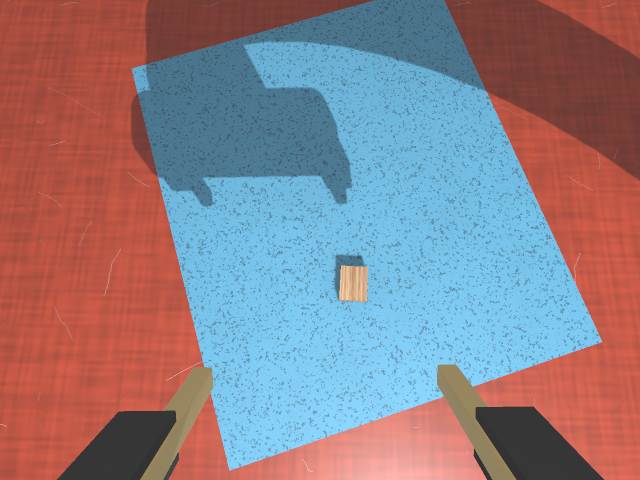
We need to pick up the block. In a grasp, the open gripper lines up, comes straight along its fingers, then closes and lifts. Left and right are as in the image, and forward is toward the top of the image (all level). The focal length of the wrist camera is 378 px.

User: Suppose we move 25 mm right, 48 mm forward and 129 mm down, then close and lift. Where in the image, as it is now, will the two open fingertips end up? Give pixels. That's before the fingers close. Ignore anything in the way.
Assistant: [296, 288] and [416, 286]

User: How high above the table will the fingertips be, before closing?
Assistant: 23 mm

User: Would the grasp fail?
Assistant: Yes.

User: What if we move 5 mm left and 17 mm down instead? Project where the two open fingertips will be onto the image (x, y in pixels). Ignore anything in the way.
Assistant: [213, 371] and [414, 369]

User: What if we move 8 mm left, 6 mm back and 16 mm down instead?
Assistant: [205, 384] and [409, 382]

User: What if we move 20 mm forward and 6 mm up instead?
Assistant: [212, 327] and [437, 324]

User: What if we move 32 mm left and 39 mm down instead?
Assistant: [174, 366] and [353, 363]

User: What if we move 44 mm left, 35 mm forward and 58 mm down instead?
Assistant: [171, 300] and [329, 298]

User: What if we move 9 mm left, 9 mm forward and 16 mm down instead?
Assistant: [204, 352] and [404, 349]

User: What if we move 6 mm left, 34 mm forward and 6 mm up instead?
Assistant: [199, 294] and [420, 291]

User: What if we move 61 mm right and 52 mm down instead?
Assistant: [350, 363] and [520, 361]
